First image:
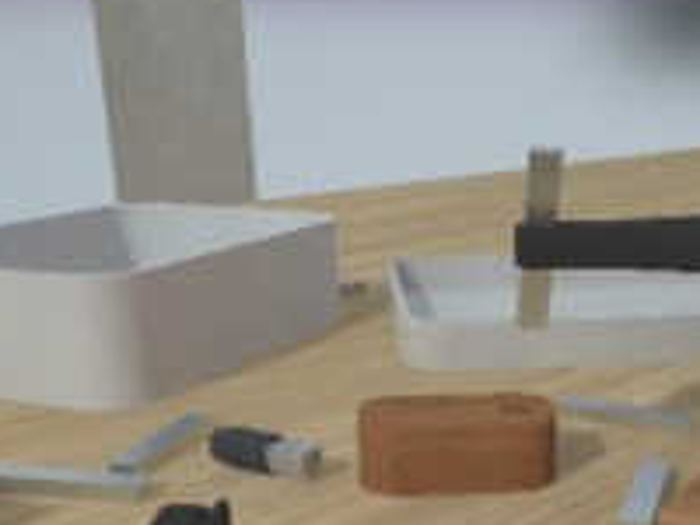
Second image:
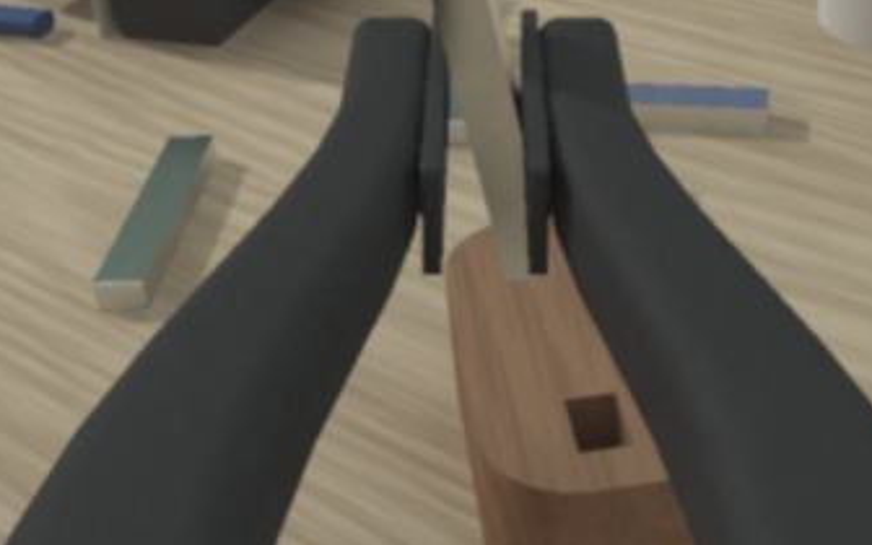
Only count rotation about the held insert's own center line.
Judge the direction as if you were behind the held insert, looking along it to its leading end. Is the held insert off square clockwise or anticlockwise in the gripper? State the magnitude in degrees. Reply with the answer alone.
1° anticlockwise

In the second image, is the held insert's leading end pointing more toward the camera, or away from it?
Away
